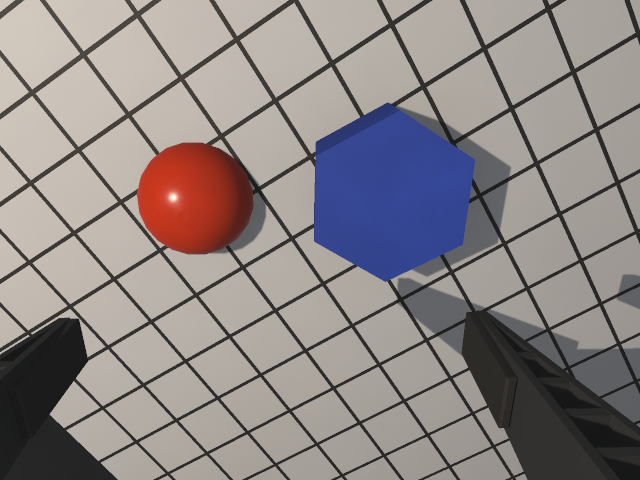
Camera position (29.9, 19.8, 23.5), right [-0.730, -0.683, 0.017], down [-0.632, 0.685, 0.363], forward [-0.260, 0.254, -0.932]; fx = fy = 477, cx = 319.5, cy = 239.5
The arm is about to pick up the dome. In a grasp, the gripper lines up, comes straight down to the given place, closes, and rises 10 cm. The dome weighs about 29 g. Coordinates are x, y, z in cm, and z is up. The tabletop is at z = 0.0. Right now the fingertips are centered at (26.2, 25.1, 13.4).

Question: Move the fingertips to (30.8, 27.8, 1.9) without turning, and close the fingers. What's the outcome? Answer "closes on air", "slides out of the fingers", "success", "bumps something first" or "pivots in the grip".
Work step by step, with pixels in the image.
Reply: Open fingertips: (77, 177) and (279, 175)
Their height above the table: 1.9 cm
Way in: clear.
The fingers overlap it by 0.8 cm from their tips.
They meet a corner or a slope.
That's too steep for friction to hold.
Answer: slides out of the fingers
